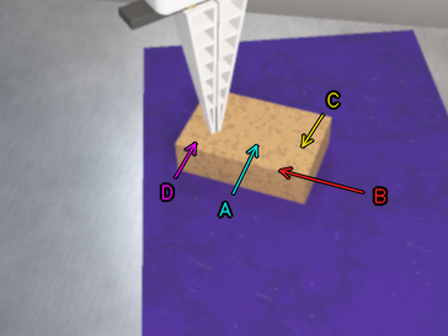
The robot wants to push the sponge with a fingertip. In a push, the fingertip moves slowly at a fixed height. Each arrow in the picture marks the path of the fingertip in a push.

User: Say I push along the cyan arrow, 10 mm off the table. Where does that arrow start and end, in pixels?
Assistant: From (233, 193) to (256, 145)

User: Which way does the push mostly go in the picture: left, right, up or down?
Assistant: up

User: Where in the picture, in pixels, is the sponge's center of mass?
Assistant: (254, 143)

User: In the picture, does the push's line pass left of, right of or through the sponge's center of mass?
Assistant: Through it

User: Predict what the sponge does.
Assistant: It slides along with almost no turn.
